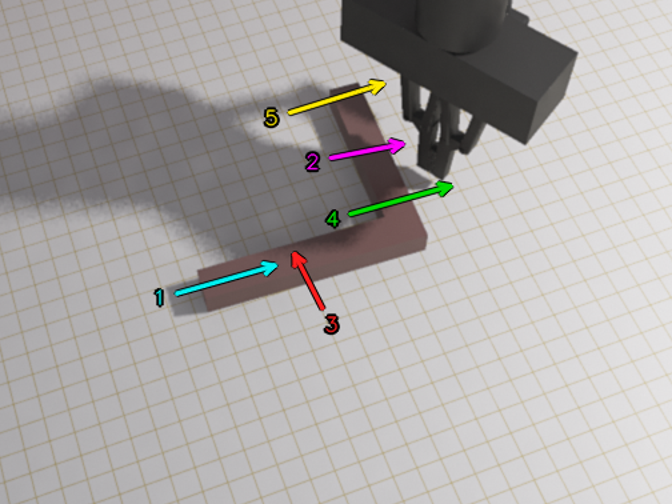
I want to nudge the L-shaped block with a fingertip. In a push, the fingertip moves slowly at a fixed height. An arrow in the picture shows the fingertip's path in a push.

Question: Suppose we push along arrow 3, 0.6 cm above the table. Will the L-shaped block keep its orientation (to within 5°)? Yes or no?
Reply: No
